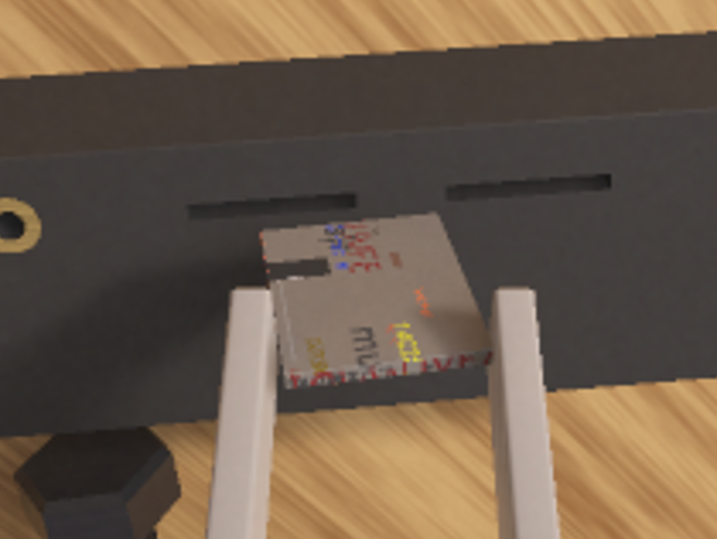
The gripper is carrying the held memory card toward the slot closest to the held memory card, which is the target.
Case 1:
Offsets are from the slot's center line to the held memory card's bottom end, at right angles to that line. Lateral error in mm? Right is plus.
10 mm
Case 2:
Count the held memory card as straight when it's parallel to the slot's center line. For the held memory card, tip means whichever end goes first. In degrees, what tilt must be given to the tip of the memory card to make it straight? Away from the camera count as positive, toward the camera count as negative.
+2.4°
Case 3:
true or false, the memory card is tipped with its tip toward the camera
true
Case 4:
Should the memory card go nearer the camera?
No
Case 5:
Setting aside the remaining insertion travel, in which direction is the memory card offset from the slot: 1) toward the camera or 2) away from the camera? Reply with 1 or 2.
1
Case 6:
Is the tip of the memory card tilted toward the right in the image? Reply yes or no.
no
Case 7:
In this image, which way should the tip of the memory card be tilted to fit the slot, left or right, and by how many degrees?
Right, 4.2 degrees
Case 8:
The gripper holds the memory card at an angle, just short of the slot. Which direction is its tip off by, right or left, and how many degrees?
Left, 4.2 degrees
